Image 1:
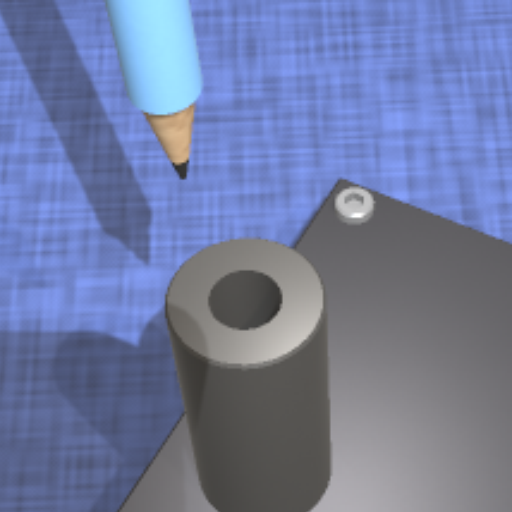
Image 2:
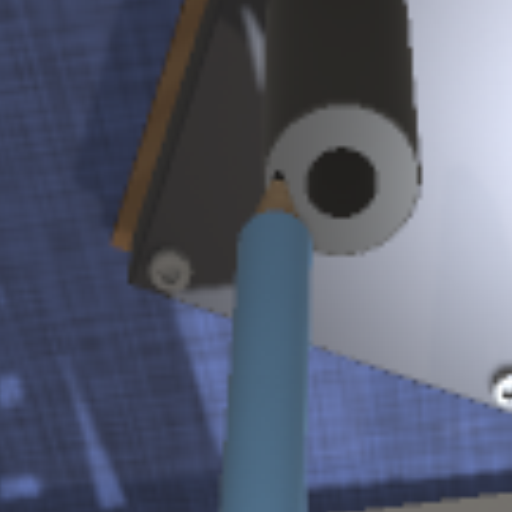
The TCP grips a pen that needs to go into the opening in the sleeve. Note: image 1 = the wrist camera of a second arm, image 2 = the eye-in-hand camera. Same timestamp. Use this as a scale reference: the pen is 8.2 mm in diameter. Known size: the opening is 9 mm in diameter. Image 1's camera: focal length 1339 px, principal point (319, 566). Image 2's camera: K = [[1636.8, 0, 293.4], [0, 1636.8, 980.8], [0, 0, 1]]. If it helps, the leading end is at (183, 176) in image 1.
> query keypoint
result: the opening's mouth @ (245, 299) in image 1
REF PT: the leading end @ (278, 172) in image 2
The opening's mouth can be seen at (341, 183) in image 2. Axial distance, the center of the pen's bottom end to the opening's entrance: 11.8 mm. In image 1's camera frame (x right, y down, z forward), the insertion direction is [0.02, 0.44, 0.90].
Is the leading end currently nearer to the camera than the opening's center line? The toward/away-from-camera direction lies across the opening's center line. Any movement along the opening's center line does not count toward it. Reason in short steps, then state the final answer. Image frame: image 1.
Image 1: leading end at (183, 176), opening at (245, 299)
Image 2: leading end at (278, 172), opening at (341, 183)
Let g be the gap along the axis, d the offset away from image 1's camera, and s the offset to the right in image 1
s ≈ -5.3 mm
In image 1 it looks 14.7 mm out along the axis: 0.61 g + 0.79 d + 0.02 s = 14.7
In image 2 it looks -1.4 mm out along the axis: 0.49 g - 0.85 d - 0.18 s = -1.4
Solving: g = 11.8 mm, d = 9.6 mm
Final answer: No

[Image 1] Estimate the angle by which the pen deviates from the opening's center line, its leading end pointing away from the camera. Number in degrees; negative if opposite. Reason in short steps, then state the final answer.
If it were straight, the pen would be seen about 43° from end-on
It's seen about 42° from end-on
Its back end leans 43 - 42 = 1° nearer to the camera, so its leading end points further from the camera
Final answer: +1

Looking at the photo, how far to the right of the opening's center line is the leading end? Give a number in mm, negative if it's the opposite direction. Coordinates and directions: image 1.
-5.3
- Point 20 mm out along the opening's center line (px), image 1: (231, 184)
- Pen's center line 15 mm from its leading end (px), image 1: (163, 79)
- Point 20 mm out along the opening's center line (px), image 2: (344, 277)
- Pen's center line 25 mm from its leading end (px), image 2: (272, 306)
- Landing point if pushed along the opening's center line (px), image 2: (279, 119)
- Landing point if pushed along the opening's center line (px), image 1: (193, 243)
